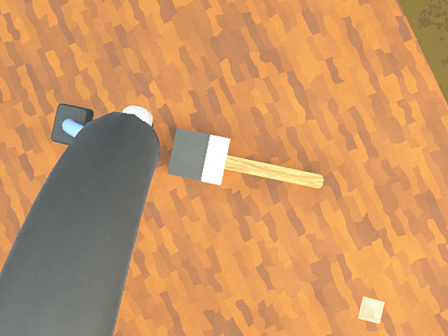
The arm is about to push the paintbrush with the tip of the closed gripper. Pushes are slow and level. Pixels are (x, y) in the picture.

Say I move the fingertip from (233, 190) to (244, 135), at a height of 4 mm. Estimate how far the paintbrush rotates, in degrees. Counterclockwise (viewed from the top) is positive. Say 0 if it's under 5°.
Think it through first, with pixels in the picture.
In the picture, it goes mostly up.
The center of mass is at (226, 162).
The push's line passes right of the center of mass.
Pushing up, right of the center of mass, turns it counterclockwise.
Answer: 31
